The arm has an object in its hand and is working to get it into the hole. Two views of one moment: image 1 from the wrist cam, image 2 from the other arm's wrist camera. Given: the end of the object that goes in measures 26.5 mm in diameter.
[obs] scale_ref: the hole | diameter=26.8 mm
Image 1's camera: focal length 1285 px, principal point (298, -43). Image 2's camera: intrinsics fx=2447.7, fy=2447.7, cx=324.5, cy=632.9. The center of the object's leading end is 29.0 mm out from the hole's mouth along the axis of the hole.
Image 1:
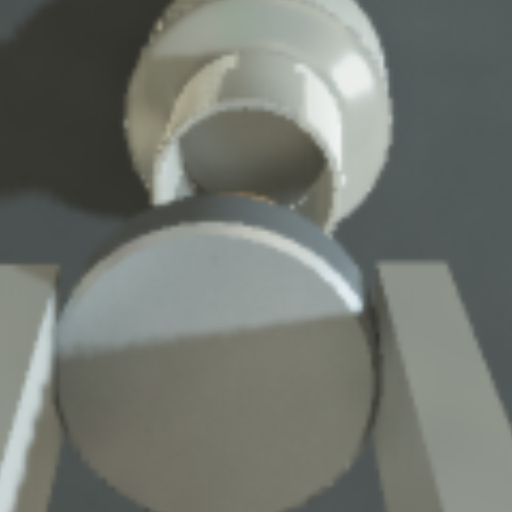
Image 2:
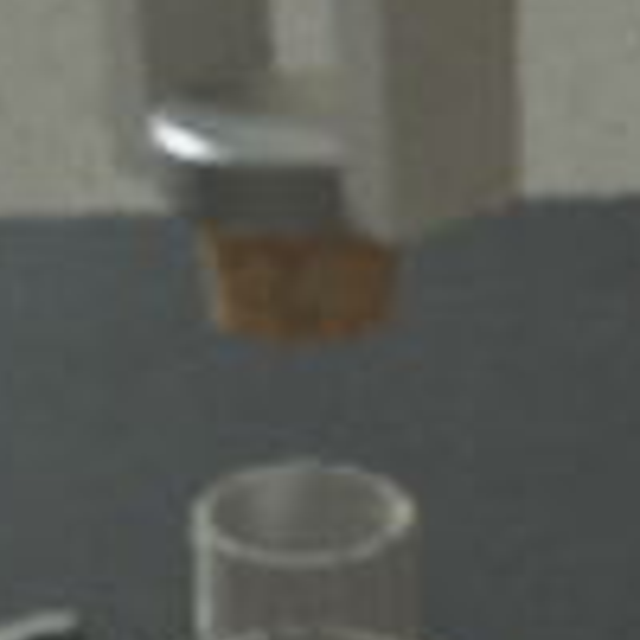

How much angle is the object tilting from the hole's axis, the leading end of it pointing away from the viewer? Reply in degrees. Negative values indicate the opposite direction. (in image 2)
-0.1
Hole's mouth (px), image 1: (246, 191)
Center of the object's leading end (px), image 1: (232, 275)
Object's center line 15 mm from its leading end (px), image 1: (223, 331)
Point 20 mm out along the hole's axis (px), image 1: (237, 246)
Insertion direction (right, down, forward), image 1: [0.02, -0.20, 0.98]
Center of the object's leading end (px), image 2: (301, 310)
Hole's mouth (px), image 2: (304, 510)
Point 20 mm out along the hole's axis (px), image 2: (302, 374)
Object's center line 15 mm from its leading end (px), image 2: (300, 200)
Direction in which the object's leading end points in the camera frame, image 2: [0.00, 0.87, 0.49]
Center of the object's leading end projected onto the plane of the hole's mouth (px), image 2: (304, 510)
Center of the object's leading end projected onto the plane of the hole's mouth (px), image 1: (246, 191)

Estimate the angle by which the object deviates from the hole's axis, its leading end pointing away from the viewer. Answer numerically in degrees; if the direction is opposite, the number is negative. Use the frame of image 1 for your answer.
-0.4
